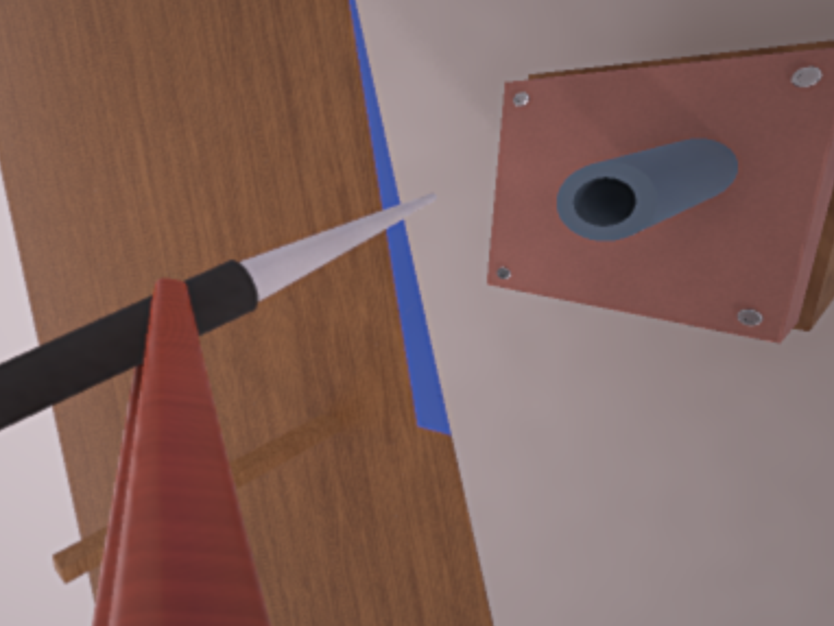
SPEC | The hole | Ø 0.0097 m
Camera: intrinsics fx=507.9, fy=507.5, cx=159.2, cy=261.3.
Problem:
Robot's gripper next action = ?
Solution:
Swing the held object's tail end 8° toward the top of the picture and 20° nearer to the camera, pivoting on its tip. Shift the held object 11.0 mm toward the bottom of the picture and 25.6 mm nearer to the camera. Then push it straight in.
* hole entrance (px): [603, 202]
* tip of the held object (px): [433, 196]
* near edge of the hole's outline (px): [635, 194]
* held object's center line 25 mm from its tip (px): [343, 238]
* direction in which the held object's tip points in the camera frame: [0.90, -0.39, 0.18]
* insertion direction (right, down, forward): [0.84, -0.20, 0.50]
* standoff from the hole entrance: 10.6 mm
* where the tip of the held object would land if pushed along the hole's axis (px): [458, 190]
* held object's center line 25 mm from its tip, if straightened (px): [364, 213]
